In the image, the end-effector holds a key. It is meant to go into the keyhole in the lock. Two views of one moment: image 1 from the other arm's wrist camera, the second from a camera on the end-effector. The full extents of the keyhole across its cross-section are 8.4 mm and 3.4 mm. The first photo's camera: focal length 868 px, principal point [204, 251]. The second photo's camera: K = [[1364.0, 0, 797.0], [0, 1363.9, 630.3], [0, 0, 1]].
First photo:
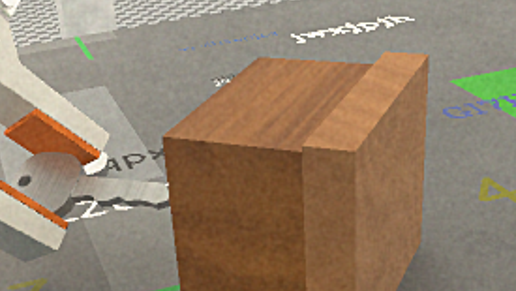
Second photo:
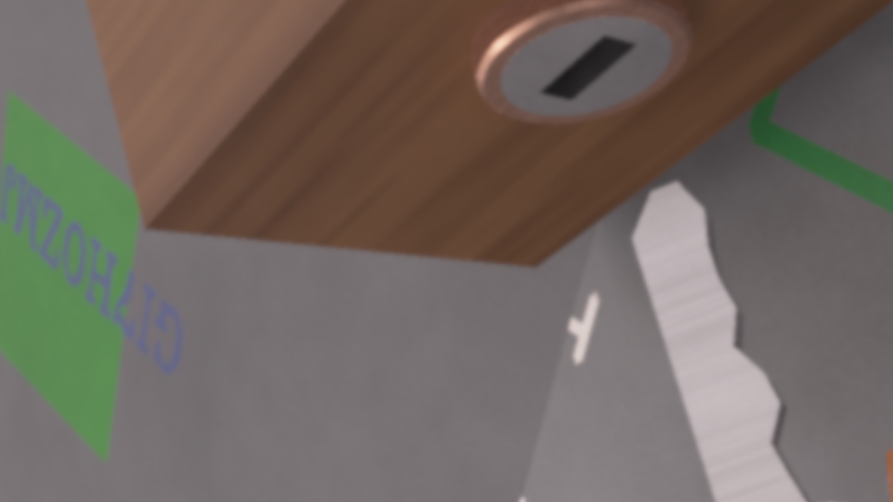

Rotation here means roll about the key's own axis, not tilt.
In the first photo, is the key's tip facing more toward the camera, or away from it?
toward

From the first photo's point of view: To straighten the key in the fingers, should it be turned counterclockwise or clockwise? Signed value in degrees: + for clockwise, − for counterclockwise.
0

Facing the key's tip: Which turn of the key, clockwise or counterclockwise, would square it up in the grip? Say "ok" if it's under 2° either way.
ok
